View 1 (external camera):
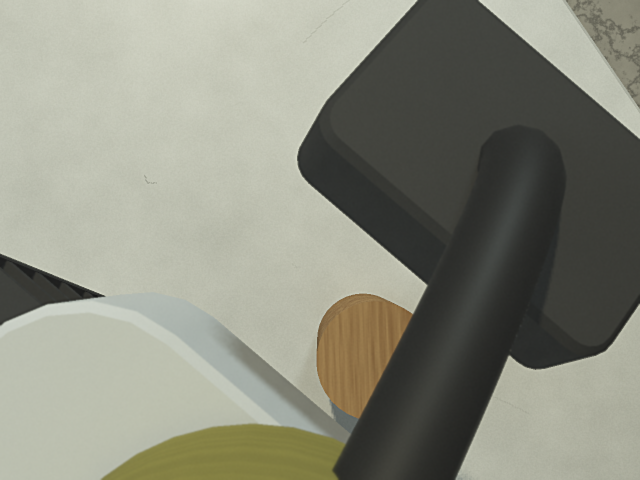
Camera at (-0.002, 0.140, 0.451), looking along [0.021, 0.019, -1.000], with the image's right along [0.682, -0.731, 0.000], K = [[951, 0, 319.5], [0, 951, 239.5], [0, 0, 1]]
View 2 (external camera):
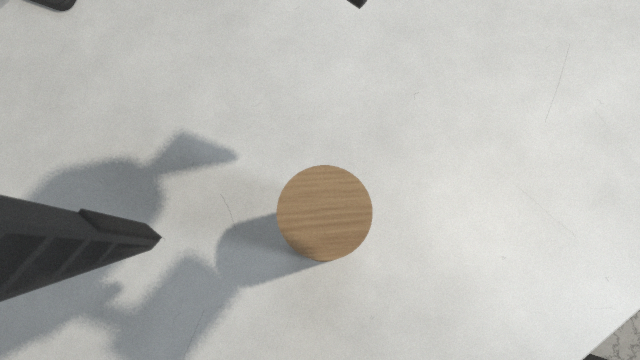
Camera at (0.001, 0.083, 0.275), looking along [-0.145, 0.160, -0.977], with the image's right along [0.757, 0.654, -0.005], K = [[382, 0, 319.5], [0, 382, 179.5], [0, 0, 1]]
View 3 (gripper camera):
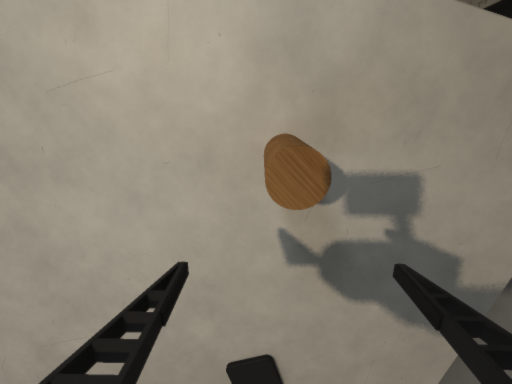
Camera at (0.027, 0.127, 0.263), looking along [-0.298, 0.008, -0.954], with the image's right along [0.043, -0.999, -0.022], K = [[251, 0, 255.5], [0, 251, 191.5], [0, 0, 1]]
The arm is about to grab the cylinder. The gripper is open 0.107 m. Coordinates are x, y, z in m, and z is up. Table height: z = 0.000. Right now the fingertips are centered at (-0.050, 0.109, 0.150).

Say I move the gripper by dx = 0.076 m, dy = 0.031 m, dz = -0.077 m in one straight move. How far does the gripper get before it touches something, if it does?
All the way

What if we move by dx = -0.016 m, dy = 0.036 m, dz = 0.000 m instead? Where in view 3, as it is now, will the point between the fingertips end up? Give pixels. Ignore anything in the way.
(220, 290)

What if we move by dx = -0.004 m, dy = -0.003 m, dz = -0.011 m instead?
(291, 263)

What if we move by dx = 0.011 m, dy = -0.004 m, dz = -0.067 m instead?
(287, 204)

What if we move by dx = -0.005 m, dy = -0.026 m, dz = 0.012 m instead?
(345, 295)
